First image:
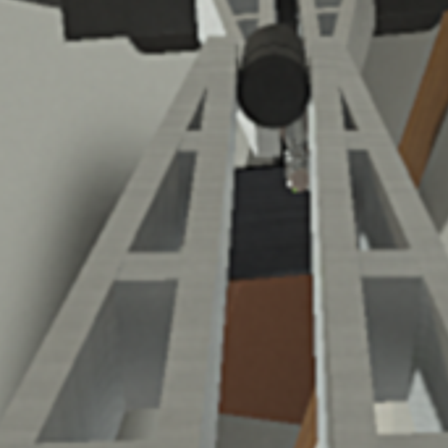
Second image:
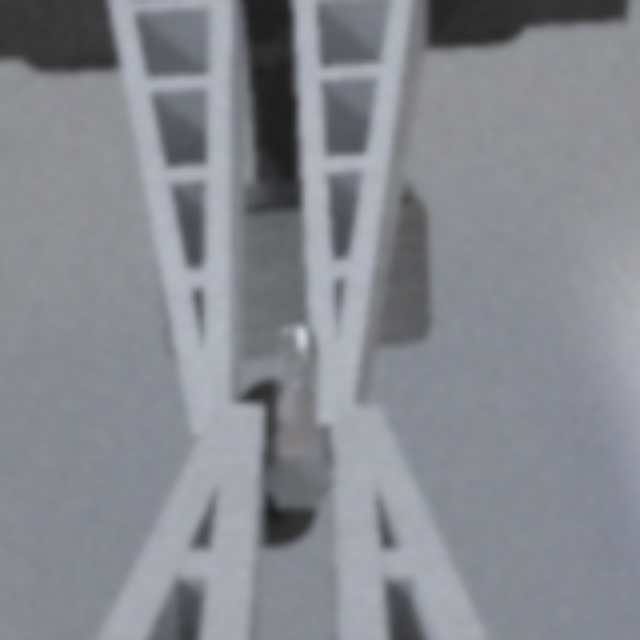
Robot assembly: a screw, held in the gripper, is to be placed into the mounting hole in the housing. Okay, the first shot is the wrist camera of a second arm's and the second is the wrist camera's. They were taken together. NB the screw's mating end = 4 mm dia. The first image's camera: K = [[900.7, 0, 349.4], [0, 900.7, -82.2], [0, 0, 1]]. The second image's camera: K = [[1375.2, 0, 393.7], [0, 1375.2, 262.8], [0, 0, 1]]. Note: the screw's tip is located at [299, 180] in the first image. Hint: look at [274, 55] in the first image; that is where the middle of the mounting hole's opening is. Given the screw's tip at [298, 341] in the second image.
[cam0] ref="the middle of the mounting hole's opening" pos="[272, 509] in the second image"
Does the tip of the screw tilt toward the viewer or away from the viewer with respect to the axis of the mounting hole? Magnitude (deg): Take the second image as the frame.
6° toward

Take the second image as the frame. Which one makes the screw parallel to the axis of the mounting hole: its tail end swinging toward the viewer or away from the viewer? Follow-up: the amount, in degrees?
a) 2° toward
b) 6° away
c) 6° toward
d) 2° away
c

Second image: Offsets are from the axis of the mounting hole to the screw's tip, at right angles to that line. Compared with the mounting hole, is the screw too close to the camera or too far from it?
Too close

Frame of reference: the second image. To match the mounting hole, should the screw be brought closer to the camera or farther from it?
Farther
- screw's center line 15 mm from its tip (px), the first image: [297, 142]
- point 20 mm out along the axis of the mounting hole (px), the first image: [274, 32]
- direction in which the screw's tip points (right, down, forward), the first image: [0.08, 0.16, -0.98]
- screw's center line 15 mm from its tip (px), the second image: [297, 421]
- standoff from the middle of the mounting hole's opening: 1.4 mm
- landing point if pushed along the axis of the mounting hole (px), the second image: [298, 336]
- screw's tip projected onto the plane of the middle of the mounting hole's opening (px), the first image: [299, 183]

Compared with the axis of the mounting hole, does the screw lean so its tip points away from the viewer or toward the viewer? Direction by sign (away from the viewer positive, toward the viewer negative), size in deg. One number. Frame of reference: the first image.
6
